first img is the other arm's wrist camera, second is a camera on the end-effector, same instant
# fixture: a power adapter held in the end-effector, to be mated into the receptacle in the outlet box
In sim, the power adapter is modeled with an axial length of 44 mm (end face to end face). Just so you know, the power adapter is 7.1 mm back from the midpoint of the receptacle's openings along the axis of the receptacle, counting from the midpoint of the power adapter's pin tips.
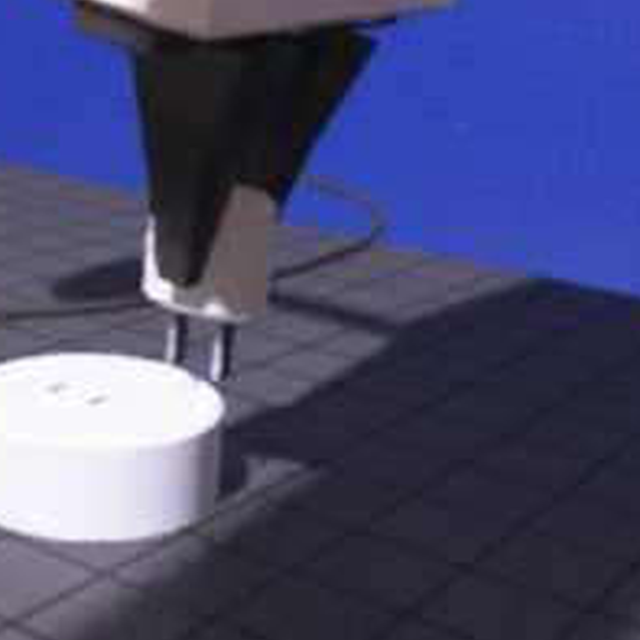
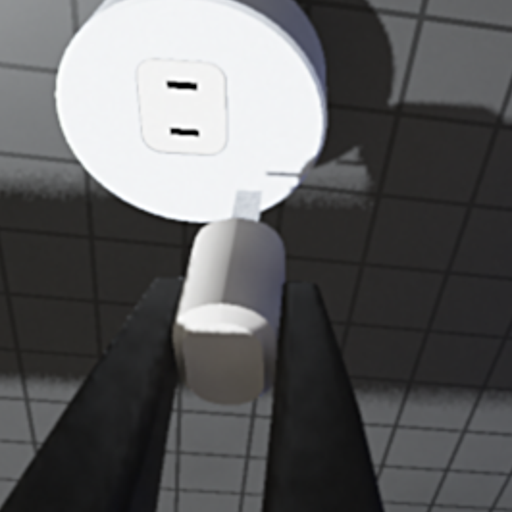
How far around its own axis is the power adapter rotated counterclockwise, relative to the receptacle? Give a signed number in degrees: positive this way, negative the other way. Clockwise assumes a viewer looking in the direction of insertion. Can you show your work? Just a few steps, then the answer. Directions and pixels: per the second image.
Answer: Across its leading end, its midline runs from [237, 210] to [263, 211]
Matched to the receptacle, that would run from [237, 210] to [263, 212]
So it's rolled about 2° counterclockwise
Answer: 2

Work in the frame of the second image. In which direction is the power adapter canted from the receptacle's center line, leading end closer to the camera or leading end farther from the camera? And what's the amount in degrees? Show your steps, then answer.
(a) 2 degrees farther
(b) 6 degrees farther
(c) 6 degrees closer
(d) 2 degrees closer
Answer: Leading end at [250, 211]
30 mm back along its center line: [234, 307]
If it were straight, that would be at [236, 303]
The difference has a component of 4.5 px farther from the camera
At about 3.39 px/mm, that's 4.5 / 3.39 = 1.3 mm
Its tail end leans asin(1.3 / 30) = 2° that way, so its leading end points closer to the camera
Answer: d

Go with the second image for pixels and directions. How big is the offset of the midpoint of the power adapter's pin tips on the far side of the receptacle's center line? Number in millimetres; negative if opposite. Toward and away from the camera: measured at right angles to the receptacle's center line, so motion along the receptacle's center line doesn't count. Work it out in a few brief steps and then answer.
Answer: The second image: leading end at [250, 211], receptacle at [183, 109]
The first image: leading end at [198, 371], receptacle at [76, 394]
Let g be the gap along the axis, d the offset away from the second image's camera, and s the offset to the right in the second image
s ≈ 21.4 mm
In the second image it looks 18.1 mm out along the axis: 0.53 g + 0.84 d - 0.11 s = 18.1
In the first image it looks 6.4 mm out along the axis: 0.94 g - 0.26 d + 0.22 s = 6.4
Solving: g = 7.3 mm, d = 19.8 mm
Answer: 19.8

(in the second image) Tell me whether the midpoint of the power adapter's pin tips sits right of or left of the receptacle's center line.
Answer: Right
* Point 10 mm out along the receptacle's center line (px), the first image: [77, 354]
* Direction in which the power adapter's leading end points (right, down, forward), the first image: [-0.09, 0.89, 0.46]
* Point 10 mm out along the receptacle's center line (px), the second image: [174, 131]
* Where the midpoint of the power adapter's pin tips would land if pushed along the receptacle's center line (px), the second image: [253, 193]
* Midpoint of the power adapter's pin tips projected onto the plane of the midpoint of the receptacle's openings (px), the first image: [196, 399]
